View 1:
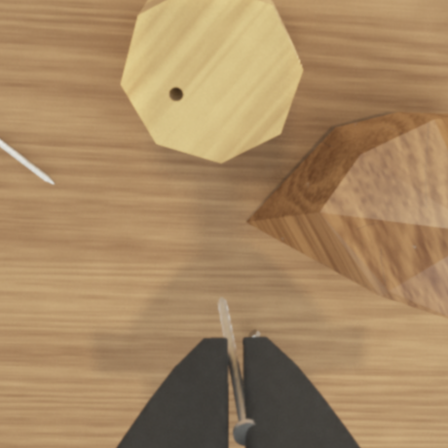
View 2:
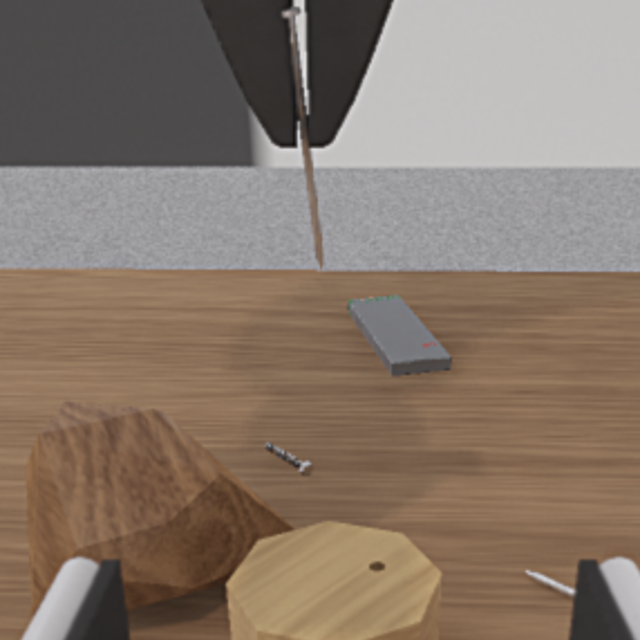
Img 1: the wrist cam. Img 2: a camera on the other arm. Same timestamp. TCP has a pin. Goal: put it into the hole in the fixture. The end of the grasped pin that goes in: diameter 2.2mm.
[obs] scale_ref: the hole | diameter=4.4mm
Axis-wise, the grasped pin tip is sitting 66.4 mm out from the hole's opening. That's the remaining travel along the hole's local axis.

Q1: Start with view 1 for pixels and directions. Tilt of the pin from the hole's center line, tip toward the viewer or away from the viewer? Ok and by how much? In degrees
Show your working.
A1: Tip at [221, 297]
50 mm back along its center line: [243, 413]
If it were straight, that would be at [219, 434]
The difference has a component of 21.7 px toward the viewer
At about 4.41 px/mm, that's 21.7 / 4.41 = 4.9 mm
Its tail end leans asin(4.9 / 50) = 6° that way, so its tip points away from the viewer
Answer: away, 6°
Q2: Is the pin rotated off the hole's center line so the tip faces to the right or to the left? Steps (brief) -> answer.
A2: Tip at [221, 297]
50 mm back along its center line: [243, 413]
If it were straight, that would be at [219, 434]
The difference has a component of 21.1 px to the right
At about 5.51 px/mm, that's 21.1 / 5.51 = 3.8 mm
Its tail end leans asin(3.8 / 50) = 4° that way, so its tip points to the left
Answer: left
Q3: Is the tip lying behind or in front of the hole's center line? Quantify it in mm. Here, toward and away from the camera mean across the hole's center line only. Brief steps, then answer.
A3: View 1: tip at [221, 297], hole at [176, 94]
View 2: tip at [321, 269], hole at [377, 566]
Let g be the gap along the axis, d the offset away from view 1's camera, and s the offset to the right in view 1
s ≈ 17.3 mm
In view 1 it looks 44.0 mm out along the axis: 0.26 g + 0.95 d - 0.14 s = 44.0
In view 2 it looks 72.7 mm out along the axis: 0.82 g + 0.57 d + 0.06 s = 72.7
Solving: g = 66.0 mm, d = 30.8 mm
Answer: behind, 30.8 mm
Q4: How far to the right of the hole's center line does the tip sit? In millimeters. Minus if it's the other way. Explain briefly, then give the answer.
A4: Tip at [221, 297], hole at [176, 94]
Gap along the axis ≈ 66.4 mm
Pushed straight in, it lands at [222, 193]
Its miss has a component of 56.3 px to the right
Scale that way ≈ 3.25 px/mm
Offset = 56.3 / 3.25 = 17.3 mm
Answer: 17.3
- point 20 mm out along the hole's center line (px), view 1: [171, 113]
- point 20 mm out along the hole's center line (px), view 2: [377, 499]
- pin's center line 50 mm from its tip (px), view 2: [293, 43]
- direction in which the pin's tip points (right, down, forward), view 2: [0.10, 0.77, 0.63]
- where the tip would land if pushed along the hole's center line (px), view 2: [328, 501]
